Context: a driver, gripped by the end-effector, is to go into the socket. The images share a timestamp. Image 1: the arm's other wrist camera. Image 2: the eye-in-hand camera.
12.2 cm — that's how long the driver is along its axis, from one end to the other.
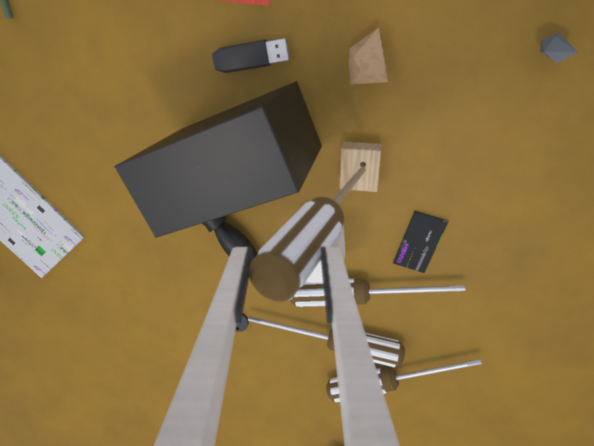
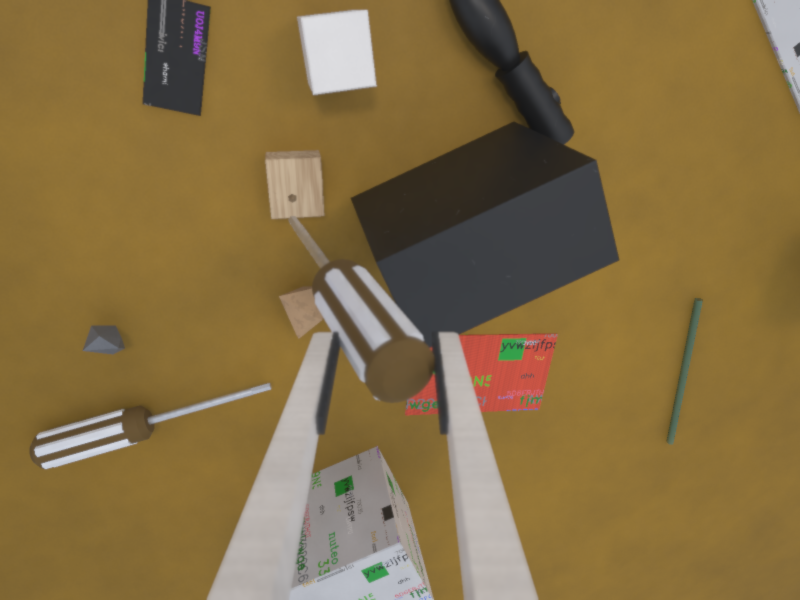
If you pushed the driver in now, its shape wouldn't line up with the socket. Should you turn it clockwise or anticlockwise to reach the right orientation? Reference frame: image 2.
Turn it clockwise.
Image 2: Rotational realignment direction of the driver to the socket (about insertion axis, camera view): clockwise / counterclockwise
clockwise
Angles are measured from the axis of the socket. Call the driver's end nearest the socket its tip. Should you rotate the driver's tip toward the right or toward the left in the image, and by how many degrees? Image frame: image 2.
Toward the right, 11°
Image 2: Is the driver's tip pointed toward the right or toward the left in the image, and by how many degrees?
Toward the left, 11°
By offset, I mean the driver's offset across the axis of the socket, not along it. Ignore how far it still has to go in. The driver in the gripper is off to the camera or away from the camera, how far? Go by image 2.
Away from the camera, 3 mm.
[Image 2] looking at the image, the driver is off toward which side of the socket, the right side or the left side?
the left side
